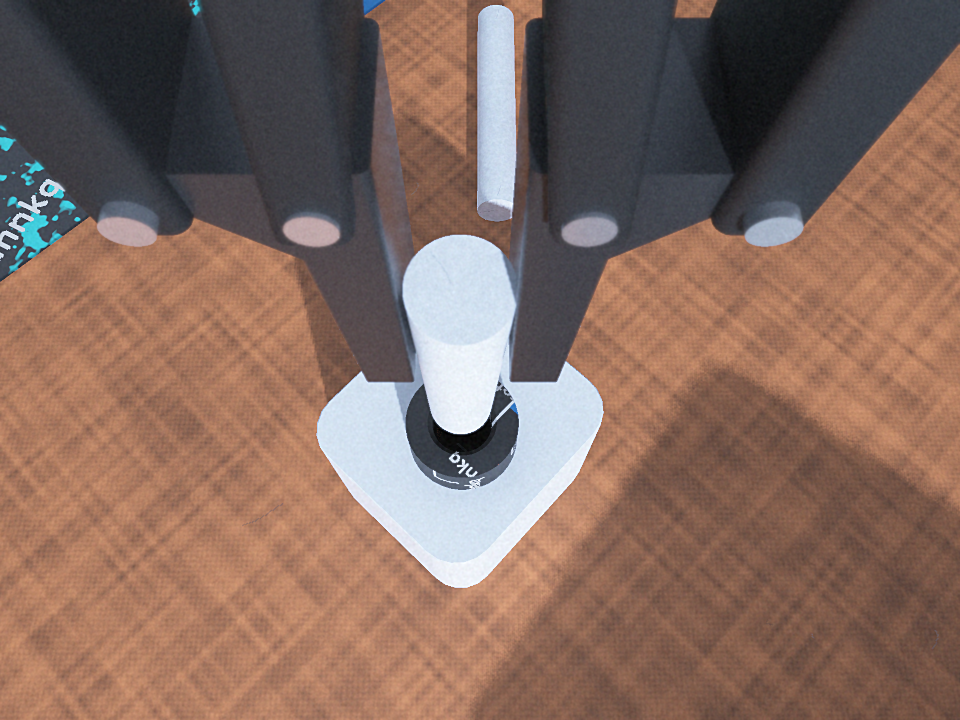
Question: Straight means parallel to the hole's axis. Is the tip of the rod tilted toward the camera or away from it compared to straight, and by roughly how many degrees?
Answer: Away from the camera, 10.0°
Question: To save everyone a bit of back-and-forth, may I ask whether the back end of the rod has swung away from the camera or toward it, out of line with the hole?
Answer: Toward
